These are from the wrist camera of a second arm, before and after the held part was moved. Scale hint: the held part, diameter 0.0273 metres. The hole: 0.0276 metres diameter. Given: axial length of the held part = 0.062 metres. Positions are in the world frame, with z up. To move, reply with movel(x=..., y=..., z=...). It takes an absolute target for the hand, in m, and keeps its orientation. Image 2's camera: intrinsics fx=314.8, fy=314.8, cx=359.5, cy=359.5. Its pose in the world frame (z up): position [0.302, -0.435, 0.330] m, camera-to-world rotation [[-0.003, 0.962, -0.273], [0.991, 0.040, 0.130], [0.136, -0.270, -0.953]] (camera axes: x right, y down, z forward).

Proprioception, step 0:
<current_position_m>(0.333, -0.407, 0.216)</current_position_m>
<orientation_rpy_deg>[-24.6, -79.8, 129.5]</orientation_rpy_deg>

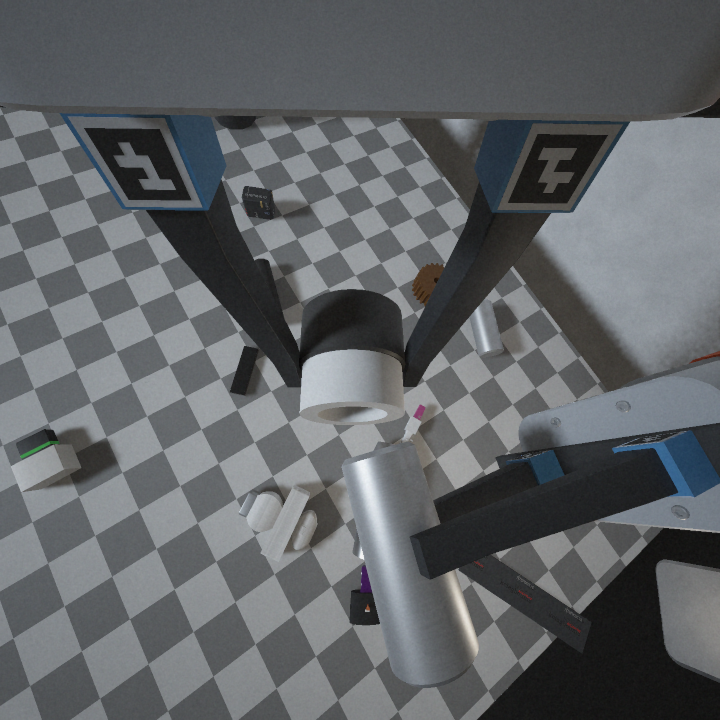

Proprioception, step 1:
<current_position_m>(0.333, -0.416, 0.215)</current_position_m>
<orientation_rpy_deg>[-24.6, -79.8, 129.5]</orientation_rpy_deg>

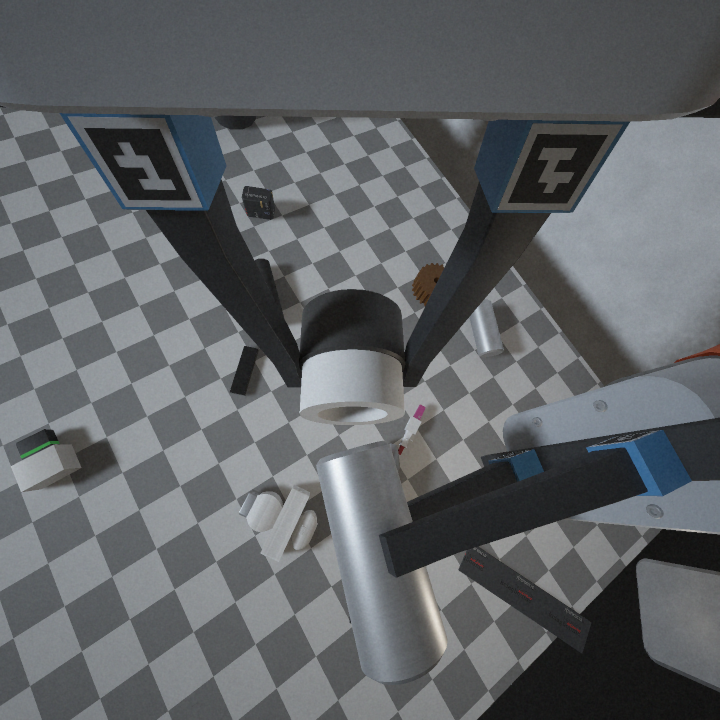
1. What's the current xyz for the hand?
(0.333, -0.416, 0.215)
